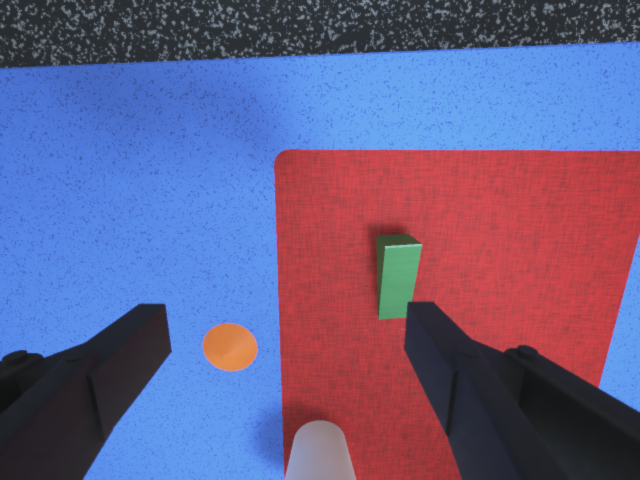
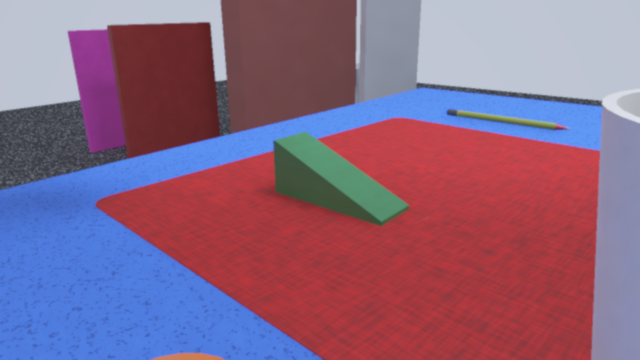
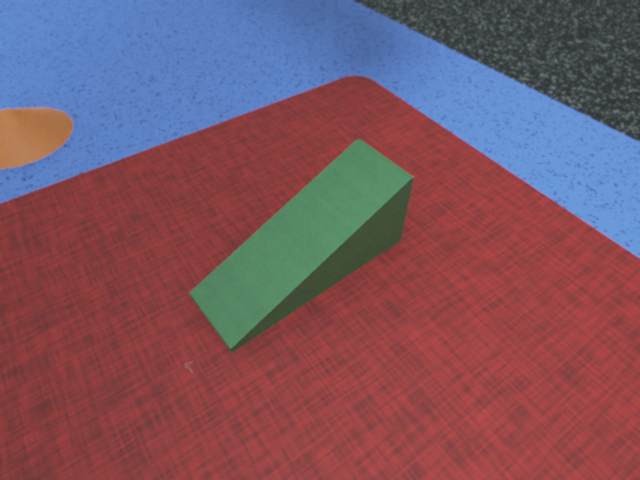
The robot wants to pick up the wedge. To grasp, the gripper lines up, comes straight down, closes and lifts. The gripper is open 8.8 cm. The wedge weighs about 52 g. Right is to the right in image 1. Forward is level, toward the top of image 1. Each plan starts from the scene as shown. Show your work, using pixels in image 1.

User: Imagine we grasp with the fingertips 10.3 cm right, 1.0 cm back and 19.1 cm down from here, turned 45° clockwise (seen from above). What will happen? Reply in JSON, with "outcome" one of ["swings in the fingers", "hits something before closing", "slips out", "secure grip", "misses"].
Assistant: Open fingertips: (378, 203) and (437, 263)
Their height above the table: -0.4 cm
Way in: a finger hits the table at (446, 258).
Answer: {"outcome": "hits something before closing"}

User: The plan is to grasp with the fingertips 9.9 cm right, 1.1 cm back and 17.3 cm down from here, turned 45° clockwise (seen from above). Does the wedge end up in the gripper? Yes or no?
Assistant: Open fingertips: (378, 207) and (441, 271)
Their height above the table: 1.5 cm
Way in: clear.
The fingers overlap it by 2.2 cm from their tips.
They meet a corner or a slope.
That's too steep for friction to hold.
Answer: No

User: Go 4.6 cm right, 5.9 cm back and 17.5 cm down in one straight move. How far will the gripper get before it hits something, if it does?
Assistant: Path of the gripper's tip: (288, 327) to (351, 288)
Height above the table: 18.8 cm to 1.3 cm
After 17.9 cm, a finger hits the wedge at (398, 278).
Answer: About 17.9 cm

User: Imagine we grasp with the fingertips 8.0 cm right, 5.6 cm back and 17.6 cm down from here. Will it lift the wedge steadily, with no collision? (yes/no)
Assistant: Open fingertips: (341, 284) and (431, 283)
Their height above the table: 1.2 cm
Way in: clear.
The fingers overlap it by 1.2 cm from their tips.
Width at the pads: 3.2 cm
Once gripped, the pads press on it head-on.
Weight: about 52 g
Center of mass: (396, 269), 1.5 cm horizontally from the middle of where it's gripped
The pads can hold that.
Answer: yes

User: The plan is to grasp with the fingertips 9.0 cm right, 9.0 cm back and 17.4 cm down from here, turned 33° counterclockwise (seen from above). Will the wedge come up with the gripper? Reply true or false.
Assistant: Open fingertips: (357, 338) and (433, 294)
Their height above the table: 1.4 cm
Way in: clear.
The fingers overlap it by 0.1 cm from their tips.
They only catch its edge, so the first finger pushes it aside.
Answer: false

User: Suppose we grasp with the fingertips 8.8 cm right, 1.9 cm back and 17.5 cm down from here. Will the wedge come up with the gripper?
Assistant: Open fingertips: (351, 247) and (444, 247)
Their height above the table: 1.3 cm
Way in: clear.
The fingers overlap it by 2.4 cm from their tips.
Width at the pads: 3.2 cm
Once gripped, the pads press on it head-on.
Weight: about 52 g
Center of mass: (396, 269), 2.6 cm horizontally from the middle of where it's gripped
The pads can hold that.
Answer: Yes.

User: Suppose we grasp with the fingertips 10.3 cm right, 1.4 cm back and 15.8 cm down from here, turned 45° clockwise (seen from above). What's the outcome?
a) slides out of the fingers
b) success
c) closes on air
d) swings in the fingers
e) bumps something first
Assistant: Open fingertips: (386, 212) and (451, 279)
Their height above the table: 3.0 cm
Way in: clear.
The fingers overlap it by 0.7 cm from their tips.
They meet a corner or a slope.
That's too steep for friction to hold.
Answer: a
